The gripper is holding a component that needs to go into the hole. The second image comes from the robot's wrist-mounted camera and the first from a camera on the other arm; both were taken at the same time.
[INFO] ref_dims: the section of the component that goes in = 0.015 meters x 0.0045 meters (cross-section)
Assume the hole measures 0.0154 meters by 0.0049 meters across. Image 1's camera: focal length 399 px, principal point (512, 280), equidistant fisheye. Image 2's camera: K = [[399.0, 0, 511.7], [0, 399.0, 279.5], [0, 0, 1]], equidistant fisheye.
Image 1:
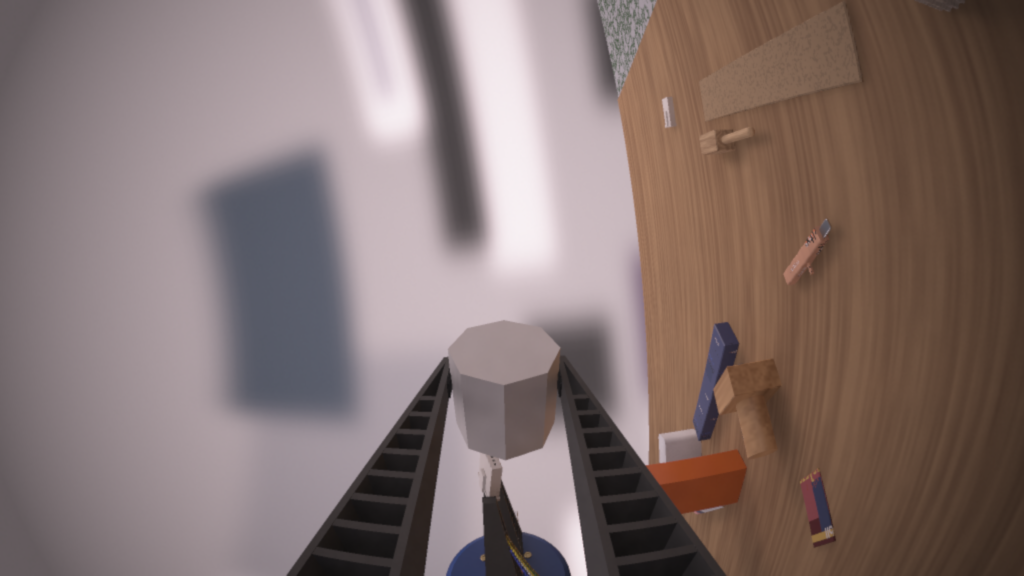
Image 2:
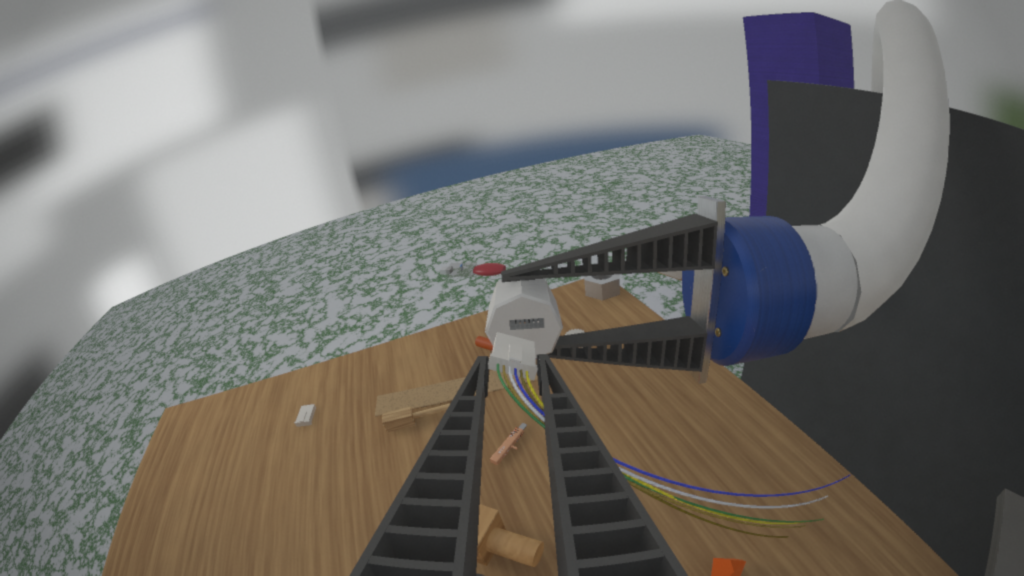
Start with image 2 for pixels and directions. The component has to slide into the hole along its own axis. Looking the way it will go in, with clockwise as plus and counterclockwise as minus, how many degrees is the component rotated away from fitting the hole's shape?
+19.0°
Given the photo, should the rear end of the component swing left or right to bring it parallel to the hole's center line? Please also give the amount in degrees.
1.3 degrees right
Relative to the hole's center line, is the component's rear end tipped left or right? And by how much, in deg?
1.3 degrees left
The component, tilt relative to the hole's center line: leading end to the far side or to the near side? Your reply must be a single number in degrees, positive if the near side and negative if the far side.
-5.4
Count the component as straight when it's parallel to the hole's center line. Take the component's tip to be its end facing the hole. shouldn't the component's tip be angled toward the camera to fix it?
yes
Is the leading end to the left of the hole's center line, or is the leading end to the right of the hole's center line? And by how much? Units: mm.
6 mm left
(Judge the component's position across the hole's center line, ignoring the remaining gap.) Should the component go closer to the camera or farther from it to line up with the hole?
Farther
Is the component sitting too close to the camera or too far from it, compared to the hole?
Too close
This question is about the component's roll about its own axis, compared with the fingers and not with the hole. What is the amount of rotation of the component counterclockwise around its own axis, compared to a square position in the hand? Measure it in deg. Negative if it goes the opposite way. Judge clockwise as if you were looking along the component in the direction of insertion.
-16.9
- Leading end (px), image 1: (491, 455)
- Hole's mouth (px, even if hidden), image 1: (496, 428)
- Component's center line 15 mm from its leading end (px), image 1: (489, 476)
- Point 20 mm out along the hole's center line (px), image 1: (498, 462)
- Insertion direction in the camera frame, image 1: [-0.01, -0.91, -0.42]
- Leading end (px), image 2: (514, 341)
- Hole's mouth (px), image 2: (527, 324)
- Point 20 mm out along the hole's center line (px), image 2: (528, 345)
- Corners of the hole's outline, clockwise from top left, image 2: (509, 320), (544, 317), (544, 327), (510, 330)
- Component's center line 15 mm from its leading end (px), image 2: (513, 357)
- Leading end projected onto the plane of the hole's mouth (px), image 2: (514, 319)
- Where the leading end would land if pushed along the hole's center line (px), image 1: (489, 417)
